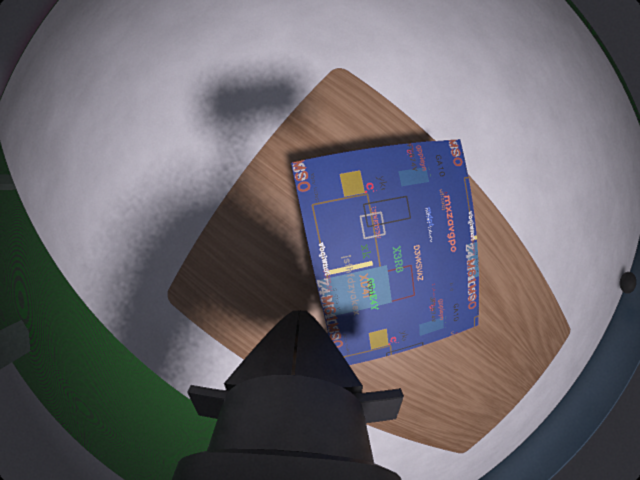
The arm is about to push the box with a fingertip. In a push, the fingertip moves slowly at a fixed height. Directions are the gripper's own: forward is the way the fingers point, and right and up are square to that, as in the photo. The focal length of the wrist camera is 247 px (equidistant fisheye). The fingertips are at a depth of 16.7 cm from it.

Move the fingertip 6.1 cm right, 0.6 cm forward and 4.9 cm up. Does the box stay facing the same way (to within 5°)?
Yes

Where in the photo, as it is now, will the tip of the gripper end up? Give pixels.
(389, 247)
